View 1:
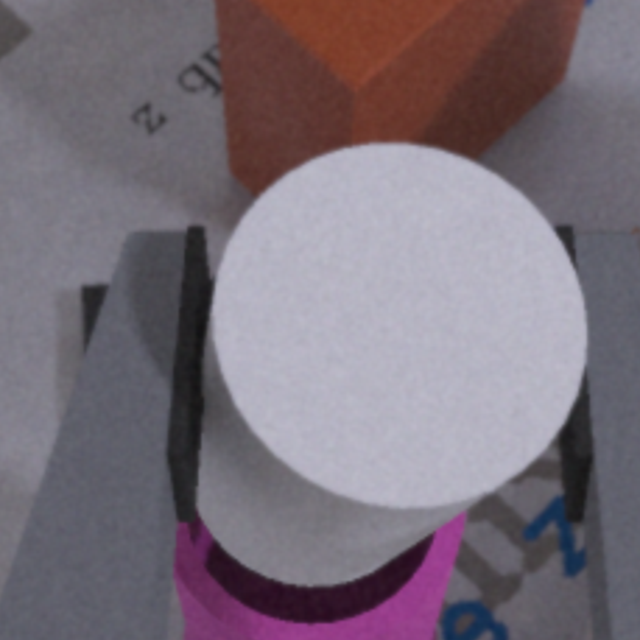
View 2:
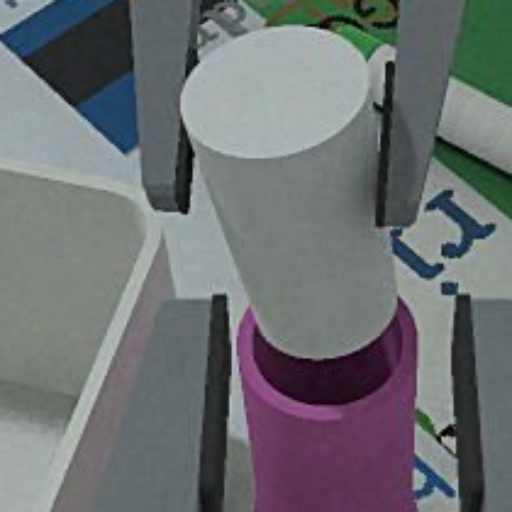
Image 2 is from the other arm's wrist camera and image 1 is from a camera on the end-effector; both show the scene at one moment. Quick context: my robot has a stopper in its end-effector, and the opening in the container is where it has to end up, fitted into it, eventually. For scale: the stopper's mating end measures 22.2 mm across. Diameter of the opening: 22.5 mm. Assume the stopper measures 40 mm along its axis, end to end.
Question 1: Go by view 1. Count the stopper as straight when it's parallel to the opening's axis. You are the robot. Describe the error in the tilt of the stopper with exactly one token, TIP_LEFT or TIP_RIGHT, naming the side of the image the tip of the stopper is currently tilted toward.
TIP_LEFT

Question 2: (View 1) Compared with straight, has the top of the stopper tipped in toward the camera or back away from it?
It has tipped 5 degrees in toward the camera.

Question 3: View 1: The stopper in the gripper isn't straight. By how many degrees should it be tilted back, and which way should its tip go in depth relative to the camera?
5°, tip toward the camera
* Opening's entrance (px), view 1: (312, 498)
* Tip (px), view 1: (312, 462)
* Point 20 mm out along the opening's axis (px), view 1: (313, 422)
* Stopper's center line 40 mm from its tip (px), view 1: (402, 321)
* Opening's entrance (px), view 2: (327, 341)
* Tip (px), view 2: (326, 302)
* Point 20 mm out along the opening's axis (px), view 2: (323, 261)
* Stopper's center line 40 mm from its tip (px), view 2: (274, 91)
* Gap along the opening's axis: 10 mm
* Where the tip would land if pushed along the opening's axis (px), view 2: (327, 341)
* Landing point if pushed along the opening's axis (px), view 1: (311, 498)
